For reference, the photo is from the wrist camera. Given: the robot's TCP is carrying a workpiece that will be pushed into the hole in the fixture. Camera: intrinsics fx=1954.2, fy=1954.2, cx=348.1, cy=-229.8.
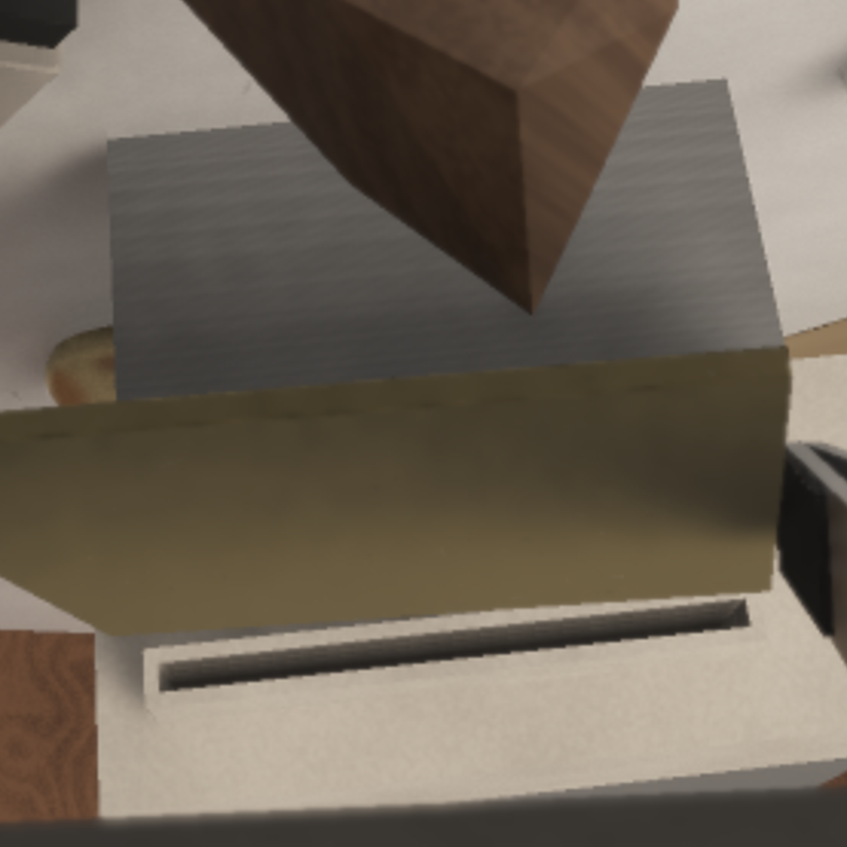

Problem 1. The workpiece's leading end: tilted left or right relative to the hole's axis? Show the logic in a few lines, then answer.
Leading end at [433, 604]
50 mm back along its center line: [351, 502]
If it were straight, that would be at [448, 489]
The difference has a component of 97.9 px left
At about 12.88 px/mm, that's 97.9 / 12.88 = 7.6 mm
Its tail end leans asin(7.6 / 50) = 9° that way, so its leading end points right
=> right

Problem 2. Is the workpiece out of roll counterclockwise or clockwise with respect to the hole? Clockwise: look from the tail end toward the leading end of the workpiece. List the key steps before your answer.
Across its leading end, its midline runs from [119, 625] to [761, 581]
Matched to the hole, that would run from [119, 647] to [757, 559]
So it's rolled about 4° clockwise
=> clockwise

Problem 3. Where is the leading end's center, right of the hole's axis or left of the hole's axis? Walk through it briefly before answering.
Leading end at [433, 604], hole at [455, 644]
Gap along the axis ≈ 30.4 mm
Pushed straight in, it lands at [427, 652]
Its miss has a component of 27.8 px left
Scale that way ≈ 8.9 px/mm
Offset = 27.8 / 8.9 = 3.1 mm
=> left

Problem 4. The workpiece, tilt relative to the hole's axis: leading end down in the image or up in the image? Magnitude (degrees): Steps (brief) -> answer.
Leading end at [433, 604]
50 mm back along its center line: [351, 502]
If it were straight, that would be at [448, 489]
The difference has a component of 11.1 px down in the image
At about 13.43 px/mm, that's 11.1 / 13.43 = 0.8 mm
Its tail end leans asin(0.8 / 50) = 1° that way, so its leading end points up in the image
=> up, 1 degree

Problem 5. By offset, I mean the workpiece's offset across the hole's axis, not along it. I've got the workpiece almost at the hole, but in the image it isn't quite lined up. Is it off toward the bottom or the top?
bottom

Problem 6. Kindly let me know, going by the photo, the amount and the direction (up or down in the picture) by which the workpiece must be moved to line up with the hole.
Up, 0.8 mm

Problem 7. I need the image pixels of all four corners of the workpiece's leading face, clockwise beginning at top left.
[119, 614], [759, 570], [762, 592], [119, 636]

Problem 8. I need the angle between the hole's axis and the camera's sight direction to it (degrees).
9 degrees

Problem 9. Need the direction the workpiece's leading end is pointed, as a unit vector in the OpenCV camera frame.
[0.17, 0.52, 0.84]
